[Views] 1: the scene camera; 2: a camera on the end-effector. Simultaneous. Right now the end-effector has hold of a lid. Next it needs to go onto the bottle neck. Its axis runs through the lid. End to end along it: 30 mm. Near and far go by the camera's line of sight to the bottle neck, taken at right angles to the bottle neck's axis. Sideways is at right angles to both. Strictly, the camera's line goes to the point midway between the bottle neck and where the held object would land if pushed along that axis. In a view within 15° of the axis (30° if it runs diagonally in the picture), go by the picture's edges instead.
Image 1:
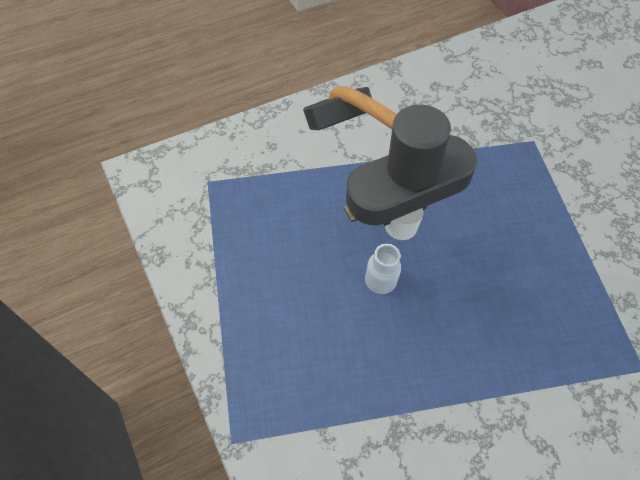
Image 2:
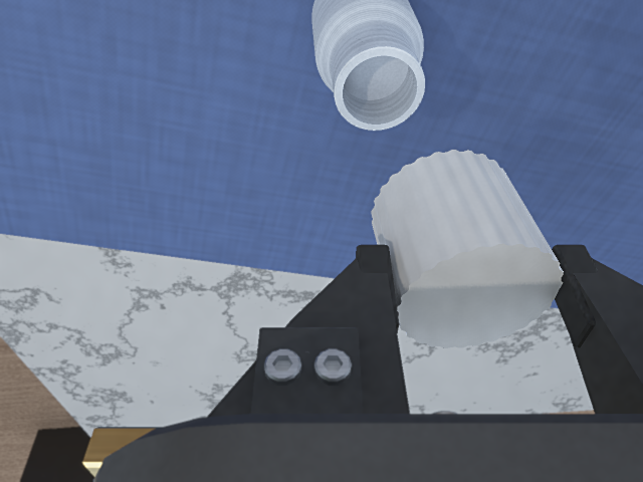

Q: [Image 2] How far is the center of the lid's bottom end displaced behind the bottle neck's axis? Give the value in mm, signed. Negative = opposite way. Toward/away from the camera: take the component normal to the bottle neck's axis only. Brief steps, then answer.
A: Image 2: leading end at [439, 207], bottle neck at [379, 92]
Image 1: leading end at [400, 226], bottle neck at [387, 254]
Let g be the gap along the axis, d the offset away from image 2's camera, and s the offset to the right in image 2
s ≈ 6.9 mm
In image 2 it looks 31.7 mm out along the axis: 0.5 g + 0.87 d - 0.03 s = 31.7
In image 1 it looks 33.3 mm out along the axis: 0.5 g - 0.41 d + 0.76 s = 33.3
Solving: g = 58.6 mm, d = 3.0 mm
Answer: 3.0
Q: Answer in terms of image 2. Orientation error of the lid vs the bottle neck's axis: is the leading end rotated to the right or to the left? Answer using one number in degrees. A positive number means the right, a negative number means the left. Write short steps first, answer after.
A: Leading end at [439, 207]
30 mm back along its center line: [478, 300]
If it were straight, that would be at [470, 300]
The difference has a component of 7.6 px to the right
At about 4.87 px/mm, that's 7.6 / 4.87 = 1.6 mm
Its back end leans asin(1.6 / 30) = 3° that way, so its leading end points to the left
Answer: -3
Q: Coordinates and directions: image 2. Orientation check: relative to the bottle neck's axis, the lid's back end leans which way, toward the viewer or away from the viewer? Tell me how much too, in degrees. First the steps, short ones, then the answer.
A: Leading end at [439, 207]
30 mm back along its center line: [478, 300]
If it were straight, that would be at [470, 300]
The difference has a component of 1.7 px away from the viewer
At about 2.74 px/mm, that's 1.7 / 2.74 = 0.6 mm
Its back end leans asin(0.6 / 30) = 1° that way, so its leading end points toward the viewer
Answer: 1 degree away
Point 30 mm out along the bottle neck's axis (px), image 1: [390, 241]
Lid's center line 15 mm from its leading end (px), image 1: [403, 218]
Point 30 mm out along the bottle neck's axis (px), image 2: [393, 142]
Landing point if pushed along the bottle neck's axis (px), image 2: [401, 93]
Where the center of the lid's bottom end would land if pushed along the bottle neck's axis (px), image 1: [393, 252]
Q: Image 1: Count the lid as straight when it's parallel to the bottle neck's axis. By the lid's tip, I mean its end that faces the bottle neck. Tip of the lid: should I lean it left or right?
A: Right.
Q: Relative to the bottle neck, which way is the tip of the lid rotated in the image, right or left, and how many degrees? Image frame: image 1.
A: Left, 2 degrees
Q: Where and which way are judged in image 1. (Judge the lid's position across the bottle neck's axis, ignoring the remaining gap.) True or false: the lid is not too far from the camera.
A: False
